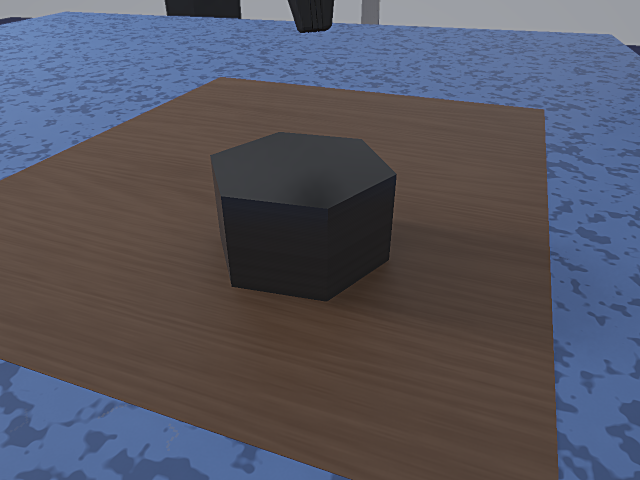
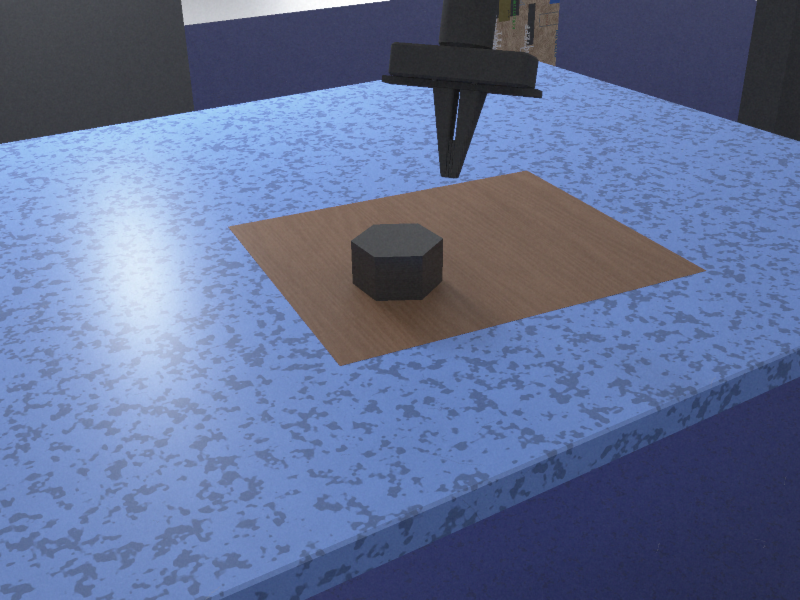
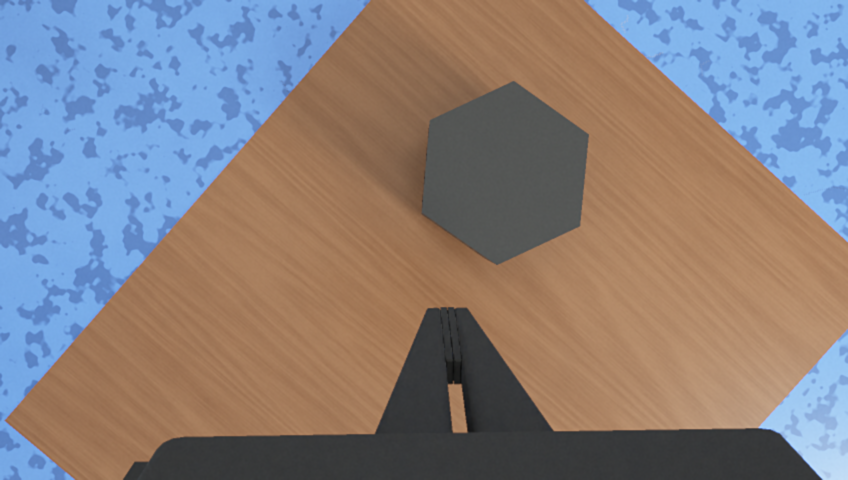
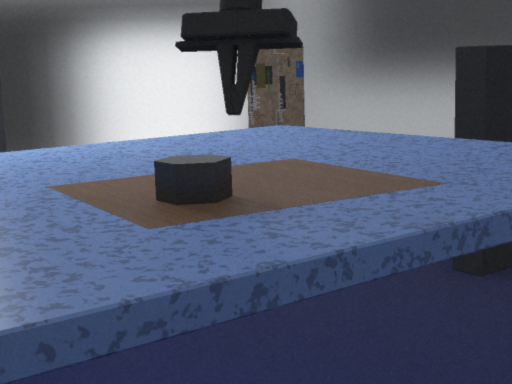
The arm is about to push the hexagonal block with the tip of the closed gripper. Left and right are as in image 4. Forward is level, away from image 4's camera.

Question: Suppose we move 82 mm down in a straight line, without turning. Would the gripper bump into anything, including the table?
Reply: Yes
